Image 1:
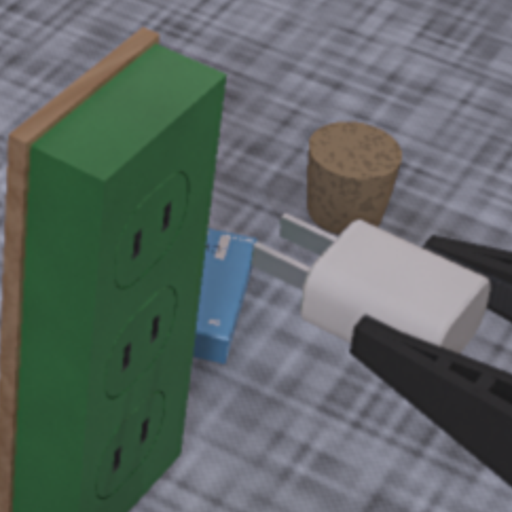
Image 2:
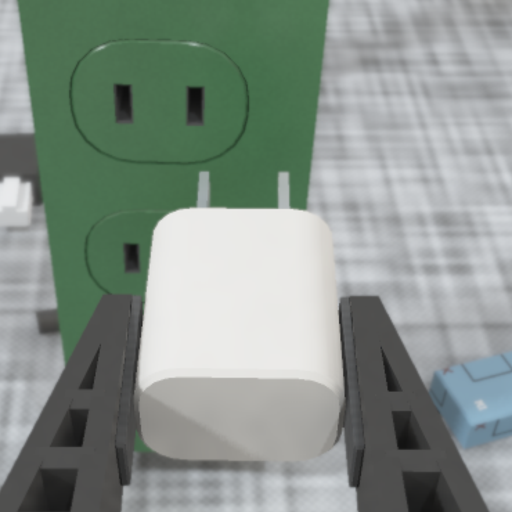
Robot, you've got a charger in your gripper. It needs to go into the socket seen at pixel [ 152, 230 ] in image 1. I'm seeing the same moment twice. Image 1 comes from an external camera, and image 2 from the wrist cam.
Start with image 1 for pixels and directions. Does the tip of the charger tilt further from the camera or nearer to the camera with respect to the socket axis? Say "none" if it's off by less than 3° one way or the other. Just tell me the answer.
none

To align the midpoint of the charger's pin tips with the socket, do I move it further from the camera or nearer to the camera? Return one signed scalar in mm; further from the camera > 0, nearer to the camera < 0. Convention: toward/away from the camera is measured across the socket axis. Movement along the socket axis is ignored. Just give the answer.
-11.3

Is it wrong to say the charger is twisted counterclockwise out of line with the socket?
No

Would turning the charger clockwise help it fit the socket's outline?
Yes.
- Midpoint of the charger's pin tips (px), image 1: (267, 238)
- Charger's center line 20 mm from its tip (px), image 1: (342, 274)
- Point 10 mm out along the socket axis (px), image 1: (188, 248)
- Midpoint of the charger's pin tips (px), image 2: (243, 186)
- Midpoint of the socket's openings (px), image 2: (159, 105)
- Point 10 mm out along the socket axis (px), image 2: (155, 137)
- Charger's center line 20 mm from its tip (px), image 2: (242, 267)
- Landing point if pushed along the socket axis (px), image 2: (244, 110)
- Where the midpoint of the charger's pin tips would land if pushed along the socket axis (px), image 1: (186, 200)

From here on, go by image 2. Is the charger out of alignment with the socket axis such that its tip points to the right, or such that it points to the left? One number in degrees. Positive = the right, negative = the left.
+1
